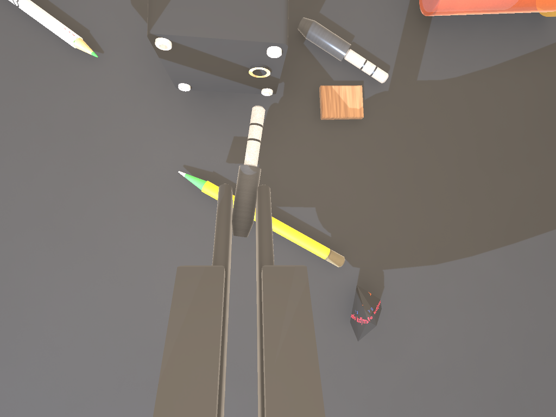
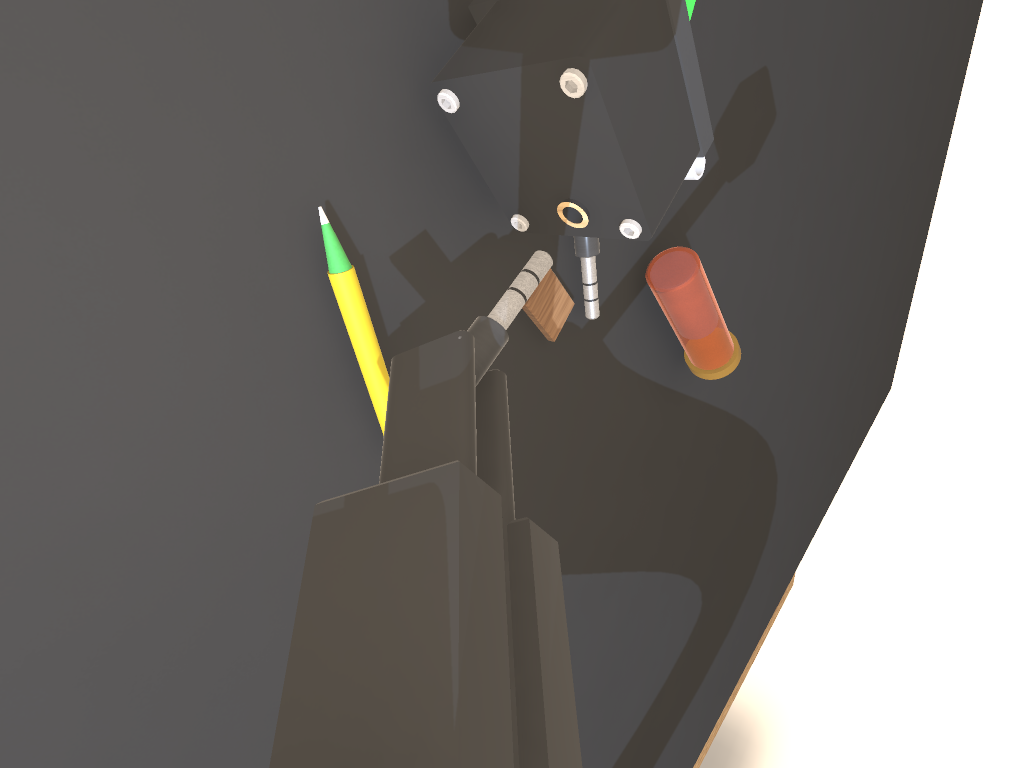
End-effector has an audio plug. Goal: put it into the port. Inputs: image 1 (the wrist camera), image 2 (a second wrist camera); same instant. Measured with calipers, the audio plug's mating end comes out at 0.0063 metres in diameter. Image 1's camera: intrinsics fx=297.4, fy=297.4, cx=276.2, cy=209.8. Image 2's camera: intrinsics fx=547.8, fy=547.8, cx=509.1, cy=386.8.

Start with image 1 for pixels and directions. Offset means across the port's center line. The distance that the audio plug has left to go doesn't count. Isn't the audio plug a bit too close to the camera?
No

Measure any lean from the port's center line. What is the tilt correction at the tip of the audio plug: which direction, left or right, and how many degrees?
Left, 7°

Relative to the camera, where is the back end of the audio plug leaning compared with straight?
Toward the camera

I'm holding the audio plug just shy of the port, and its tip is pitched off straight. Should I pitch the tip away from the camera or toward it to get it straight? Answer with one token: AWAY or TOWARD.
TOWARD
